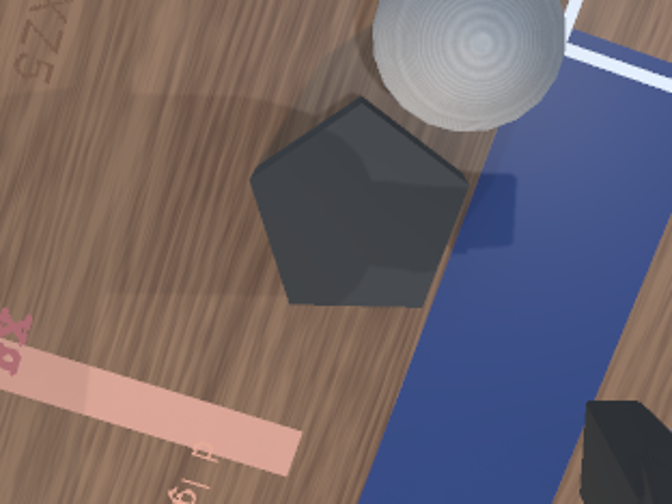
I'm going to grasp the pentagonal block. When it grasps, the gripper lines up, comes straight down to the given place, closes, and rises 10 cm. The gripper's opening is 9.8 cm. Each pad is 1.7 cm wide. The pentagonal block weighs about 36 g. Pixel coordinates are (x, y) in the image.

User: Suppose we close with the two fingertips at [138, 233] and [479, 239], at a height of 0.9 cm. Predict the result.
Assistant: It's held firmly, and lifts cleanly.
